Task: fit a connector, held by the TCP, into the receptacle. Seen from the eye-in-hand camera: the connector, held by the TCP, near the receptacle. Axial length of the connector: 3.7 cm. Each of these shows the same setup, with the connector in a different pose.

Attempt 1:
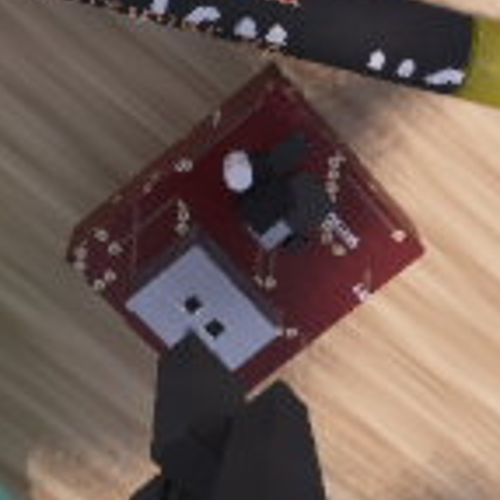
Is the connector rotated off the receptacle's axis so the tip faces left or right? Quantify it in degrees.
0.0°
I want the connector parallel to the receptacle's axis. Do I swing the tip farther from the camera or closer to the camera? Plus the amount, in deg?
0.0°
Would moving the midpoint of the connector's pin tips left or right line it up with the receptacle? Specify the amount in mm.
0 mm
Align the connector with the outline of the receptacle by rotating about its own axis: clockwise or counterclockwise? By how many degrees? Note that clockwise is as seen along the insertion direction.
0.0°

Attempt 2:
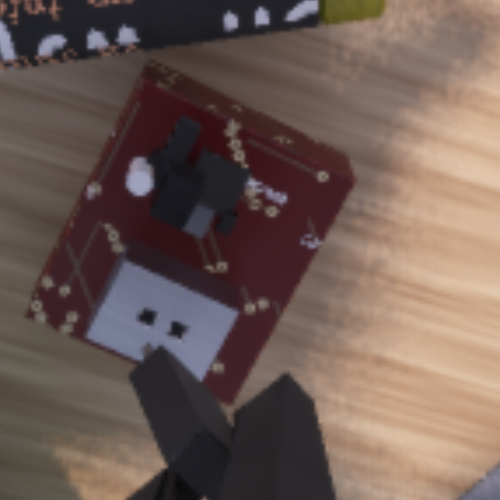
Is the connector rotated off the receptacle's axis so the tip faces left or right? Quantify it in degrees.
left, 12.1°
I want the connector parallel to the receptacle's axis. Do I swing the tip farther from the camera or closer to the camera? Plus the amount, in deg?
closer, 4.8°
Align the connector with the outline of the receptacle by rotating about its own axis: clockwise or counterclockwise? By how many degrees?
counterclockwise, 22.5°

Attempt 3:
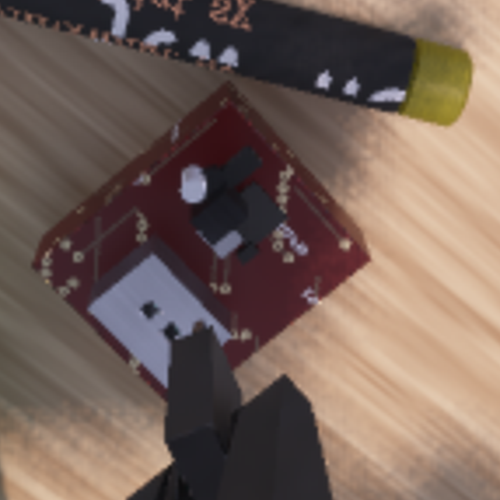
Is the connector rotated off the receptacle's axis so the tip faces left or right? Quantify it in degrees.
0.0°
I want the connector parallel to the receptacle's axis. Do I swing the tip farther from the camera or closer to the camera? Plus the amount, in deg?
0.0°
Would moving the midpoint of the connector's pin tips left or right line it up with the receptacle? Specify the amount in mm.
left, 7 mm
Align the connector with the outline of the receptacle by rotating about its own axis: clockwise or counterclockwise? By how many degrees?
counterclockwise, 18.7°

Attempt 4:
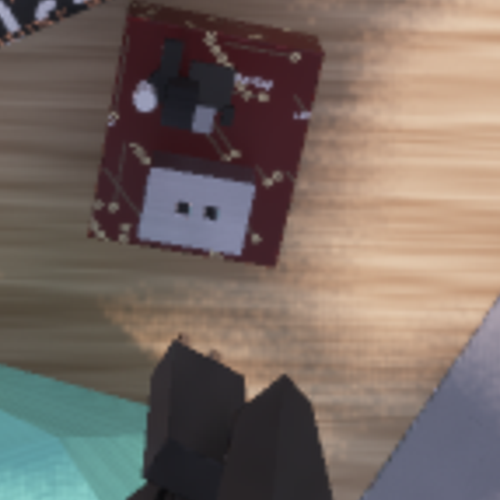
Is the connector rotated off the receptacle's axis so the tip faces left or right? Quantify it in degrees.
right, 1.0°
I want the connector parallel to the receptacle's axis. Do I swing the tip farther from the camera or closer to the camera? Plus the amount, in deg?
closer, 1.8°
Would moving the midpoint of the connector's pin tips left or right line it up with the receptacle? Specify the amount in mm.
0 mm
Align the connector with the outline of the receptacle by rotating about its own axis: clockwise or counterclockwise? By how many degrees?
counterclockwise, 19.0°

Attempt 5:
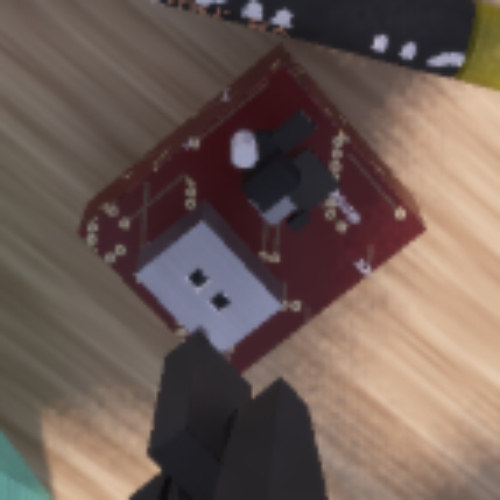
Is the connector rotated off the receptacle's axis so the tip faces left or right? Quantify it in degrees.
right, 1.2°
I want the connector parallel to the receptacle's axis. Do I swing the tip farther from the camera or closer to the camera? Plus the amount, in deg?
closer, 1.3°
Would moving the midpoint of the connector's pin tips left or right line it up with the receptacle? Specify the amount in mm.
left, 1 mm
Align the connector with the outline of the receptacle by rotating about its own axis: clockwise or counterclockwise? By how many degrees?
0.0°

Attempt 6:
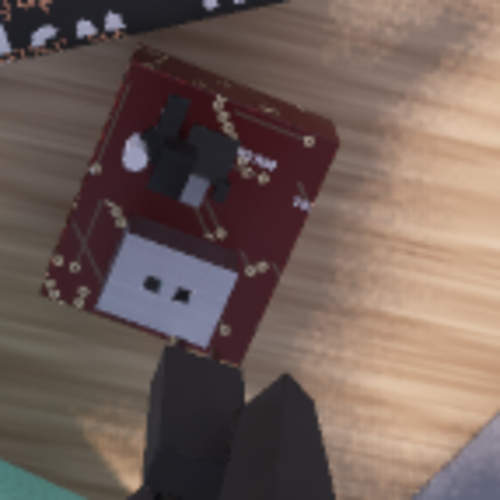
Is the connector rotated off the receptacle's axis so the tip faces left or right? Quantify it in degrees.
0.0°
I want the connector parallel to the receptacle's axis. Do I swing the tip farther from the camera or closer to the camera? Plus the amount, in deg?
0.0°
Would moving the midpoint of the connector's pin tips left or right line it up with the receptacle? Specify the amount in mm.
left, 5 mm
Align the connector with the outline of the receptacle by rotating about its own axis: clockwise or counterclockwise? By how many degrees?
clockwise, 1.7°

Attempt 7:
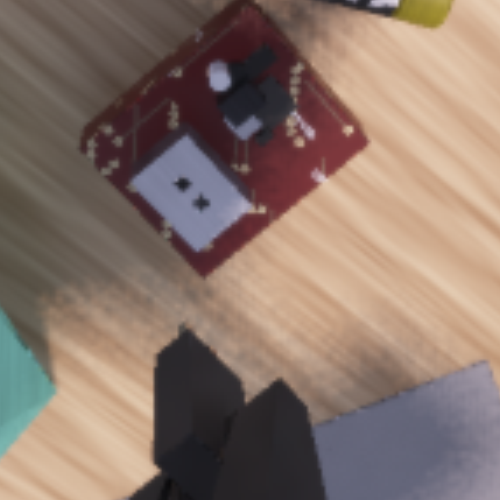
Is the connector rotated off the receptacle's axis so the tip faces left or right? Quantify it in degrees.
left, 0.1°
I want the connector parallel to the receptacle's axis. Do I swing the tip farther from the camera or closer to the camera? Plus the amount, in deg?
farther, 0.1°
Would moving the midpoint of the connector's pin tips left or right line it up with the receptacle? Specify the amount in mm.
0 mm
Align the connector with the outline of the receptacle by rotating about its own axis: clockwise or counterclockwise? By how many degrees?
0.0°

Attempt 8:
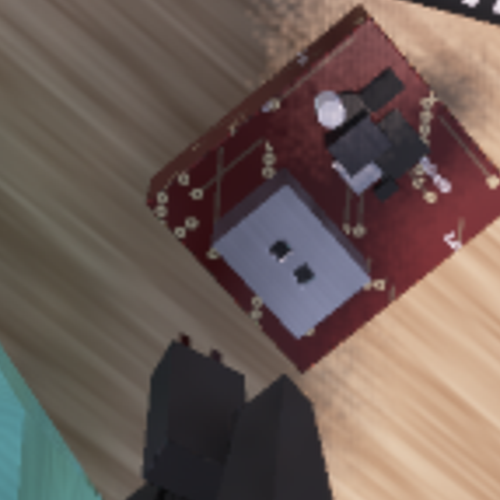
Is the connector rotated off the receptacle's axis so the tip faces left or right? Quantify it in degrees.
left, 0.7°
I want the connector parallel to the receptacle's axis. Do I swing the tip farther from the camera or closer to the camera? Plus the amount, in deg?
farther, 2.0°
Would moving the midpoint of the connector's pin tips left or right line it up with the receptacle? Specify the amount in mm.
right, 14 mm
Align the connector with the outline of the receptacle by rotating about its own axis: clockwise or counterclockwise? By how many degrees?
clockwise, 19.9°
